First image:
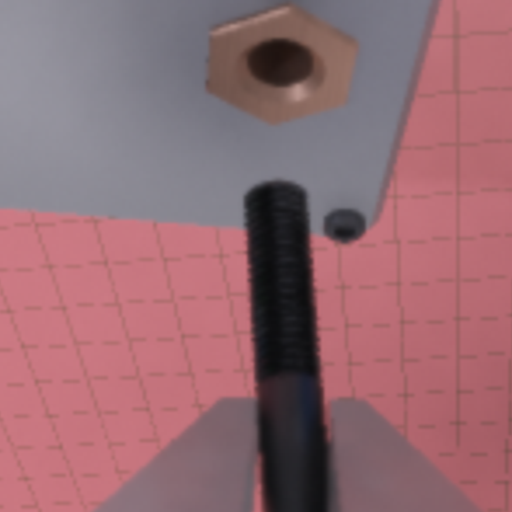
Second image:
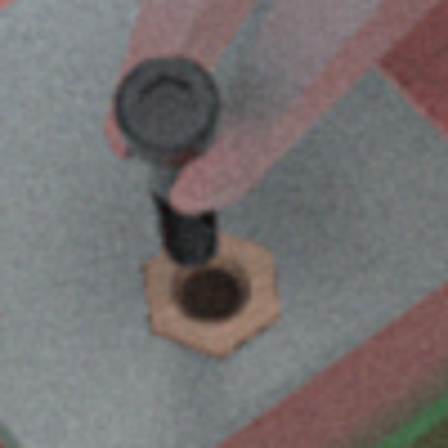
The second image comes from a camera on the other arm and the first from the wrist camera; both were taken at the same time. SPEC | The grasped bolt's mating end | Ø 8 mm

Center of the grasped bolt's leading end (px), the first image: (275, 196)
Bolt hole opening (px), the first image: (280, 71)
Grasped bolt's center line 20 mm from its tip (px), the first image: (285, 344)
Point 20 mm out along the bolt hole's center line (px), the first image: (275, 195)
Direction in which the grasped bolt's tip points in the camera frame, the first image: [-0.06, -0.91, 0.41]
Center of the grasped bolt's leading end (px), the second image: (190, 241)
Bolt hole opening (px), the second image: (210, 288)
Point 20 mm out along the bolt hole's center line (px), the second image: (206, 220)
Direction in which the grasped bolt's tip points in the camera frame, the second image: [0.15, 0.41, 0.90]
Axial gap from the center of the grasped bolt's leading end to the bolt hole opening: 17.7 mm
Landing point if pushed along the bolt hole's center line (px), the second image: (195, 301)
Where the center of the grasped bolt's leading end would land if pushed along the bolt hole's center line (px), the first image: (279, 88)
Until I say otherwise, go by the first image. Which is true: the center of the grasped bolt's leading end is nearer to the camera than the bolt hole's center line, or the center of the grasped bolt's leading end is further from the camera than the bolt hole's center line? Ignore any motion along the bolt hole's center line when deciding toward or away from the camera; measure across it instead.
Further
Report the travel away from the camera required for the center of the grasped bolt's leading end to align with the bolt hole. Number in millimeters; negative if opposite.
-3.0
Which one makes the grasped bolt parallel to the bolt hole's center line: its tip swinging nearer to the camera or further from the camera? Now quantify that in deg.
Further, 7 degrees
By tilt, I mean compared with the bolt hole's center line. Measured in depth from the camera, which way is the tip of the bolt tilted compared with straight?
Toward the camera
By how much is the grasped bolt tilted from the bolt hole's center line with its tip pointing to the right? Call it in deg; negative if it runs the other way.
-5
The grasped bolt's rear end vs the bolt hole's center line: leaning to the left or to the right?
Right
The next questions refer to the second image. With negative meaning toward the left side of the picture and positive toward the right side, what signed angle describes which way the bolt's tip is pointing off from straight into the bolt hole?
+2°
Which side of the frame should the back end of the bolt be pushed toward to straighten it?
Right
